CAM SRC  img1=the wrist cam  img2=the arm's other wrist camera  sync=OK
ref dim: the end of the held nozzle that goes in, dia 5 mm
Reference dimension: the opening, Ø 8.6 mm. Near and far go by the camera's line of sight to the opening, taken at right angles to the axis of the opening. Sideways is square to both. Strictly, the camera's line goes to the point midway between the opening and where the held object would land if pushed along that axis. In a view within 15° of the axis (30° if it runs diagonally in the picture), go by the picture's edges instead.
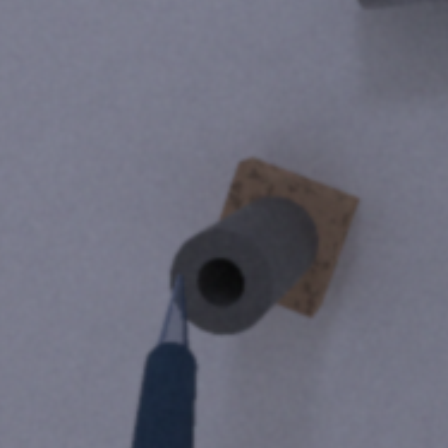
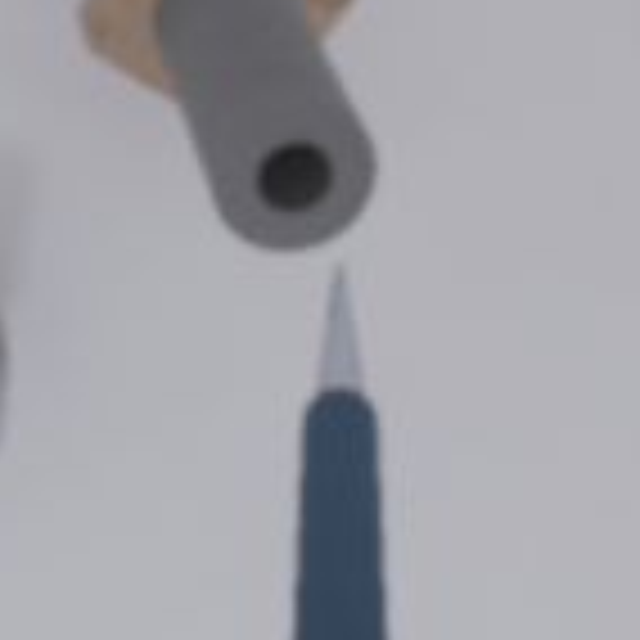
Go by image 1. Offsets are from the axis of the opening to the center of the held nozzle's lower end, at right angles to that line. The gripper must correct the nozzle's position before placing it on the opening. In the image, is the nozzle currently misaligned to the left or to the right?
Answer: To the left
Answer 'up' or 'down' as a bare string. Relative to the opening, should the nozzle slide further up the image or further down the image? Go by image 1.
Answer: down
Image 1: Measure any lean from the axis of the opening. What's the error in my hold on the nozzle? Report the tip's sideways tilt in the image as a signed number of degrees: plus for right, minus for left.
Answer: -16°
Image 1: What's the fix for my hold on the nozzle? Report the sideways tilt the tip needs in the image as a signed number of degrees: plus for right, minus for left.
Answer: 16°
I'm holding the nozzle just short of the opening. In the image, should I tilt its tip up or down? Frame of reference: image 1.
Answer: Down
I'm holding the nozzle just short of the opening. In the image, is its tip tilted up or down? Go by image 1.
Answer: Up
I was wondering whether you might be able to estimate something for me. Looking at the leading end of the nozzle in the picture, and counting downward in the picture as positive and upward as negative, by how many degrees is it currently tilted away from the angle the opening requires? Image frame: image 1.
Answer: -6°
